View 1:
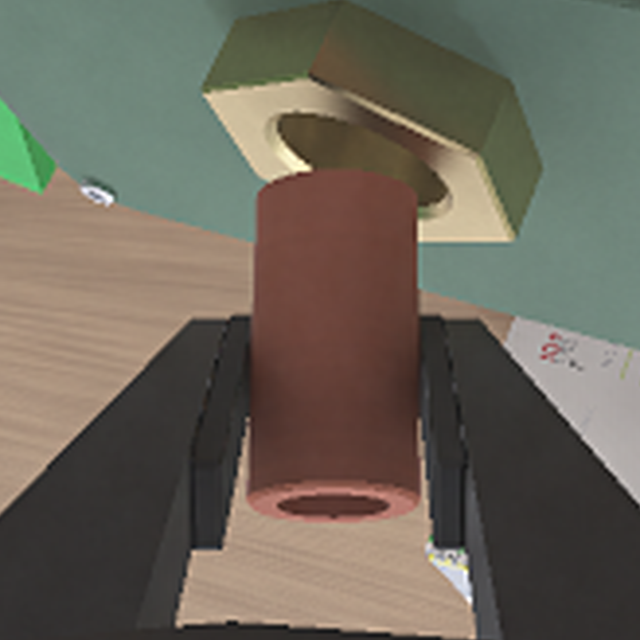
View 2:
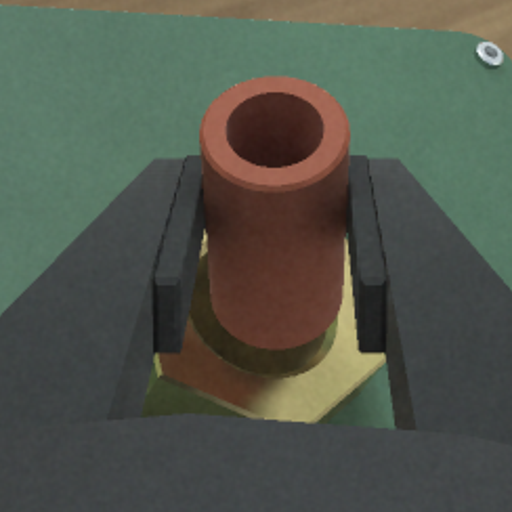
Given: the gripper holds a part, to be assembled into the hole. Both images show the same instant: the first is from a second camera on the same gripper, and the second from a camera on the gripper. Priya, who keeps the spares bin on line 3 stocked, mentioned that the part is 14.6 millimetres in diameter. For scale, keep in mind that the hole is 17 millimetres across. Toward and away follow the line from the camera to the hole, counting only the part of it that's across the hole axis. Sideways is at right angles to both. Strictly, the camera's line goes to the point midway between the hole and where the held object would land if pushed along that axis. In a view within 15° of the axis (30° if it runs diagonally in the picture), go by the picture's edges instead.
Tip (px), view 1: (337, 200)
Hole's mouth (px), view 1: (357, 168)
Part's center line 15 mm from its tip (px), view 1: (335, 361)
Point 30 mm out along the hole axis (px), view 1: (222, 469)
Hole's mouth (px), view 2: (260, 301)
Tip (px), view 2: (276, 291)
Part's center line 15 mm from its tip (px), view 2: (275, 207)
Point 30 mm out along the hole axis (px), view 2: (371, 143)
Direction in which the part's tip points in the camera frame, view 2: [-0.02, 0.72, 0.69]
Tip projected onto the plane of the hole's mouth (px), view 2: (263, 310)
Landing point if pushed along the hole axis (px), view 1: (354, 162)

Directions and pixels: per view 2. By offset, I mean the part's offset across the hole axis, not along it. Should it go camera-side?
No.

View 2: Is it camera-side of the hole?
Yes.

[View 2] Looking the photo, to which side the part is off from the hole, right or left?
Right

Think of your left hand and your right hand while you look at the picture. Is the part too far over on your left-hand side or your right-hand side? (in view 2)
It's too far over on the right-hand side.

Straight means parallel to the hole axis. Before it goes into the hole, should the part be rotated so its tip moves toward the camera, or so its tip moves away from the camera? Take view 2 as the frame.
It should be rotated so its tip moves toward the camera.

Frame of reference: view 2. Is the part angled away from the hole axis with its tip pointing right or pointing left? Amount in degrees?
19° right

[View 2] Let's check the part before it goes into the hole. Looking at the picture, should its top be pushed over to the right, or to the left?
Right

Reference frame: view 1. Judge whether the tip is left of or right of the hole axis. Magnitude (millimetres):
0.5 mm left
